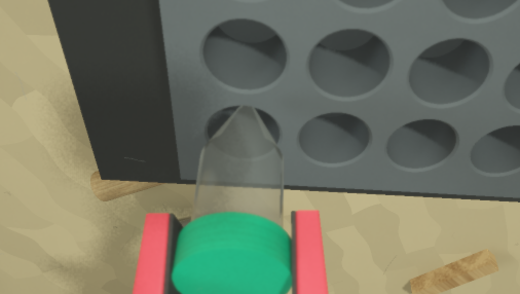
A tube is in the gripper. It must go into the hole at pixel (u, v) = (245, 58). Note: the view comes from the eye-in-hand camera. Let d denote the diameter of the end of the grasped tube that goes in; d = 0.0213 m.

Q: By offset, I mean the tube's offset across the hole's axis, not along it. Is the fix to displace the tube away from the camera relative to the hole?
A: No
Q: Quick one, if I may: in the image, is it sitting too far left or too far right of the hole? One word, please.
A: right
